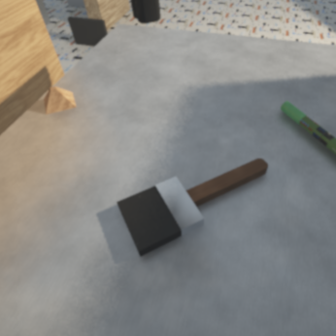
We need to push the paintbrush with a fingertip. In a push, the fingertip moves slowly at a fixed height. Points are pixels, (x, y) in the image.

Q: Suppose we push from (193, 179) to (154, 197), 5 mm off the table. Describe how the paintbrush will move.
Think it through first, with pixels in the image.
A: In the image, it goes mostly left.
The center of mass is at (184, 201).
The push's line passes above the center of mass.
Pushing left, above the center of mass, turns it counterclockwise.
Answer: It slides, and turns counterclockwise by about 15° (seen from above).
